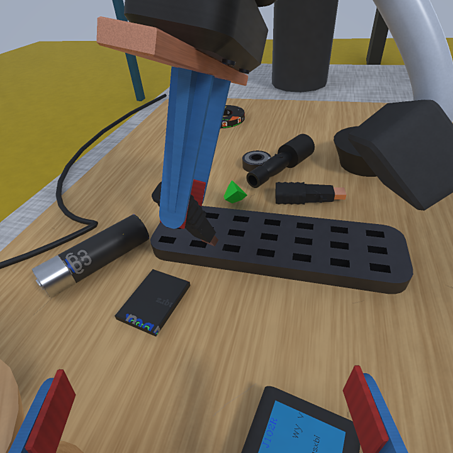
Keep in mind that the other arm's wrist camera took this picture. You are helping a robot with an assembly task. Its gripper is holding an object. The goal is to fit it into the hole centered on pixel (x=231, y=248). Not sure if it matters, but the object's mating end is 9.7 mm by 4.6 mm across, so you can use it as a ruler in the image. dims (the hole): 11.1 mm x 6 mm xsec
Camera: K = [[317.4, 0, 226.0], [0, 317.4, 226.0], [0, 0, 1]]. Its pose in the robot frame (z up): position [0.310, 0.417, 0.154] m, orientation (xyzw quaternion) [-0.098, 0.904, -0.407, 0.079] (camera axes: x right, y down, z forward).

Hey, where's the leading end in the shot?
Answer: (210, 240)
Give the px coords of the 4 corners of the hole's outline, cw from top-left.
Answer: (224, 243), (240, 246), (238, 252), (221, 250)
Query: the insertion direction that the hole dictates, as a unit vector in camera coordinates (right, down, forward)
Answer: [0.06, 0.75, 0.66]
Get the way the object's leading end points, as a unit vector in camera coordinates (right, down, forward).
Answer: [0.34, 0.46, 0.82]
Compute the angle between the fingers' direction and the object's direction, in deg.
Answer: 48 deg
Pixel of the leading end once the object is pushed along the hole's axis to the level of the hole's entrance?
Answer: (212, 253)
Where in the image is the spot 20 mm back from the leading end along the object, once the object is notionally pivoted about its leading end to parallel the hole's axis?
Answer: (207, 215)
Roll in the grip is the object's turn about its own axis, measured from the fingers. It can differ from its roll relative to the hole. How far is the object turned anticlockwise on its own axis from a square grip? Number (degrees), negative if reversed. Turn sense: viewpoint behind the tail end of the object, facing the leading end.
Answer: -31
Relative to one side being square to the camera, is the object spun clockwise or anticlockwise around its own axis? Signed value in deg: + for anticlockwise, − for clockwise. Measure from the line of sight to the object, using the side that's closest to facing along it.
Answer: 22
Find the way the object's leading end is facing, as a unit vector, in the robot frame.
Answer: [-0.19, -0.37, -0.91]
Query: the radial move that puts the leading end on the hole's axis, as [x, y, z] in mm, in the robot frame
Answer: [-10.8, -6.9, 0.0]
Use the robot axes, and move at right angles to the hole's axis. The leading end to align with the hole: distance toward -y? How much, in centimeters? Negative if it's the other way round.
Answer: 0.7
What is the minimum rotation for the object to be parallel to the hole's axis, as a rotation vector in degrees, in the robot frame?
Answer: [22, -11, 0]
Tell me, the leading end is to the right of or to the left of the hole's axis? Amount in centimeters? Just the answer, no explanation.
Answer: left, 1.2 cm
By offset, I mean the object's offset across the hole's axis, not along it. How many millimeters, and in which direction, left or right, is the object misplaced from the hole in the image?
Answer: 12 mm, left
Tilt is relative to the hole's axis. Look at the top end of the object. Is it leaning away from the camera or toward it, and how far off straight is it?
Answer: Toward the camera, 18 degrees
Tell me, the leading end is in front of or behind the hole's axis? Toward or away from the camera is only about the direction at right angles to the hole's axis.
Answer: in front
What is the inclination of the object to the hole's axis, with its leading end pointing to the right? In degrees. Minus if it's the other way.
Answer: 18
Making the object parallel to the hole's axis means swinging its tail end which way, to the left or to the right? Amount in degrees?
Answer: right, 18 deg
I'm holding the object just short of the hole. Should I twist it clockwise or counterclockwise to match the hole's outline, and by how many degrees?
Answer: Counterclockwise, 21 degrees.
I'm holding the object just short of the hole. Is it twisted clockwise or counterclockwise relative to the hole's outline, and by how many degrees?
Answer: Clockwise, 21 degrees.
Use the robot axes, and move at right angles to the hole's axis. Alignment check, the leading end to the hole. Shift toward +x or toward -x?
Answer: -x
